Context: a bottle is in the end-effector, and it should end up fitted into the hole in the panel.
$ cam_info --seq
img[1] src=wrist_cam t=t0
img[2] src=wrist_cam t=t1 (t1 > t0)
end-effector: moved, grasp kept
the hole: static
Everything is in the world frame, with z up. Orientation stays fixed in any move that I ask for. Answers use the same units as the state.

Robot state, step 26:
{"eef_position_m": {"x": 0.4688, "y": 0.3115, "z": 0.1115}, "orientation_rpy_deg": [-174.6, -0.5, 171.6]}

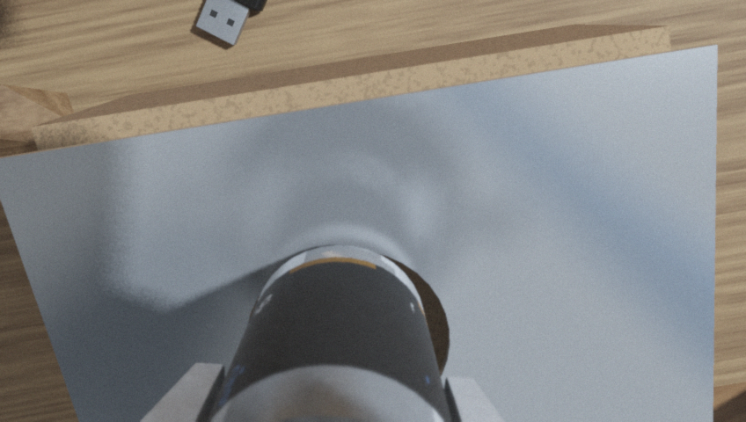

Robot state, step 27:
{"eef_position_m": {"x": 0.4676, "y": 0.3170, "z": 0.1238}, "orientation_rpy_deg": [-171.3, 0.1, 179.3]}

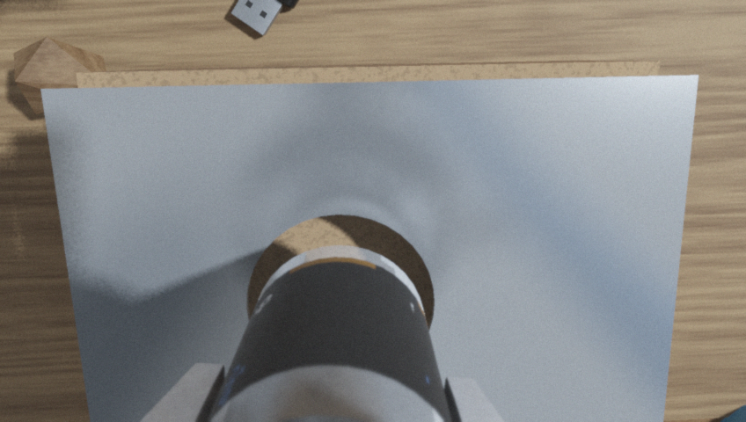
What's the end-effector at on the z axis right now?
0.1238
